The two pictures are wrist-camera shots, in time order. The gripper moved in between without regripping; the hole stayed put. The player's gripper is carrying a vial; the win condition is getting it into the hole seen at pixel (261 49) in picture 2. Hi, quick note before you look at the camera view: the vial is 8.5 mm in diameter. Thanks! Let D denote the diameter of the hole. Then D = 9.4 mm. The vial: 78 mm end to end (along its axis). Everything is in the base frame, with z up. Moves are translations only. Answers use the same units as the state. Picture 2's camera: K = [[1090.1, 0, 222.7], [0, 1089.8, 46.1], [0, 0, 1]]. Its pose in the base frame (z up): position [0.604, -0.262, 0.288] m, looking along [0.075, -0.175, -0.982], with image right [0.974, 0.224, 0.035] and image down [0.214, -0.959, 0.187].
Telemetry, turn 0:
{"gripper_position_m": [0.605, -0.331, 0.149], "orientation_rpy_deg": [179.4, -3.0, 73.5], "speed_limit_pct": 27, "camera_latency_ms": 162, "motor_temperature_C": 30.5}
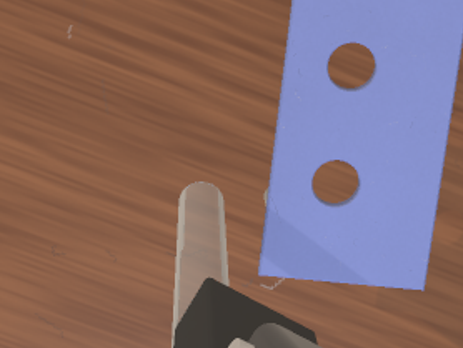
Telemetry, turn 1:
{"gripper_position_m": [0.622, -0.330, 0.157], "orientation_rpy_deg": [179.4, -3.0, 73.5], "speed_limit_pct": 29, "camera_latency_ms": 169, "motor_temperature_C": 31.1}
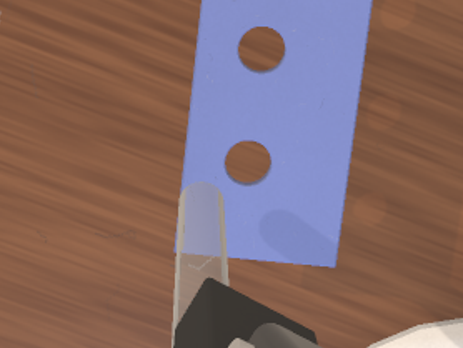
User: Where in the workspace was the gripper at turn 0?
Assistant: [0.605, -0.331, 0.149]
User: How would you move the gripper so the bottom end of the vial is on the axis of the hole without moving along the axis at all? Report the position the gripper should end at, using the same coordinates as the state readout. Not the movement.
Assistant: [0.628, -0.302, 0.157]
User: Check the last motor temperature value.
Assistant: 31.1 C
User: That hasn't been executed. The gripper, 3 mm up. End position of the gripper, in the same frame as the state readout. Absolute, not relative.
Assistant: [0.622, -0.330, 0.160]
